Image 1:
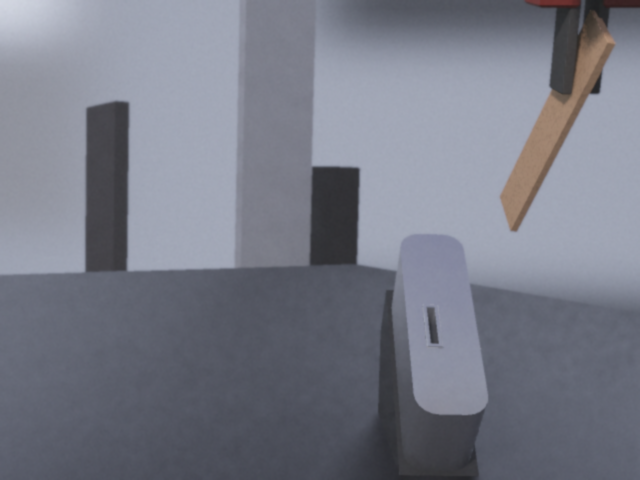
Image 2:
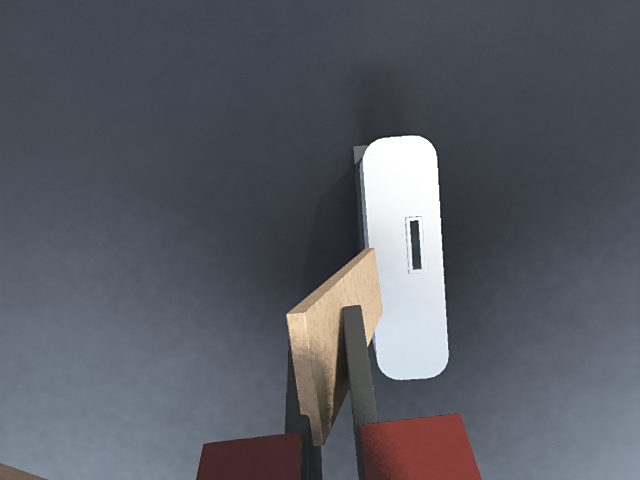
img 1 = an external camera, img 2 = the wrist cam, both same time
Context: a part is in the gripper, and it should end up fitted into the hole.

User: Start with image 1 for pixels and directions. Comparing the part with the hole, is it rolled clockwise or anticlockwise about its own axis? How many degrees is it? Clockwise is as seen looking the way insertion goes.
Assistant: anticlockwise, 4°

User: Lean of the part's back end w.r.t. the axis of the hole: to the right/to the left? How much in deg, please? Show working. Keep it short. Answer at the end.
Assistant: Tip at [507, 214]
50 mm back along its center line: [559, 113]
If it were straight, that would be at [534, 111]
The difference has a component of 24.5 px to the right
At about 2.88 px/mm, that's 24.5 / 2.88 = 8.5 mm
Its back end leans asin(8.5 / 50) = 10° that way, so its tip points to the left
Answer: right, 10°

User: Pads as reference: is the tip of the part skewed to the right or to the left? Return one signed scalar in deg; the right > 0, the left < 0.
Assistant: -10

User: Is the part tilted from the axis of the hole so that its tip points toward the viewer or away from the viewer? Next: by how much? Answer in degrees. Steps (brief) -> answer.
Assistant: Tip at [507, 214]
50 mm back along its center line: [559, 113]
If it were straight, that would be at [534, 111]
The difference has a component of 5.0 px away from the viewer
At about 1.64 px/mm, that's 5.0 / 1.64 = 3.0 mm
Its back end leans asin(3.0 / 50) = 3° that way, so its tip points toward the viewer
Answer: toward, 3°

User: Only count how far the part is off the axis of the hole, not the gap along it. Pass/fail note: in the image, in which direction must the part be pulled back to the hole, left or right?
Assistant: Left

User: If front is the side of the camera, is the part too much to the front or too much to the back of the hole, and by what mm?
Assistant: Too much to the back, 9.8 mm.

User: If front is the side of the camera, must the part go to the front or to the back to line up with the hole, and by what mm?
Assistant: To the front, 9.8 mm.
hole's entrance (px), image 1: [432, 324]
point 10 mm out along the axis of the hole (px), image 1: [435, 310]
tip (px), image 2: [374, 280]
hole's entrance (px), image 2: [415, 245]
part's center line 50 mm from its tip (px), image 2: [346, 320]
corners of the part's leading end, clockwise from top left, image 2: [365, 248], [374, 247], [383, 311], [374, 312]
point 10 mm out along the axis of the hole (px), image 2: [419, 247]
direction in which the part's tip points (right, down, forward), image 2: [0.22, -0.10, 0.97]
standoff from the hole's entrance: 64.5 mm
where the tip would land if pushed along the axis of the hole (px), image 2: [365, 257]
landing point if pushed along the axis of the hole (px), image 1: [480, 319]

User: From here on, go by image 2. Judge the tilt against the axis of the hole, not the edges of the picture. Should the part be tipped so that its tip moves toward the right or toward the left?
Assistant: Its tip should move toward the left.
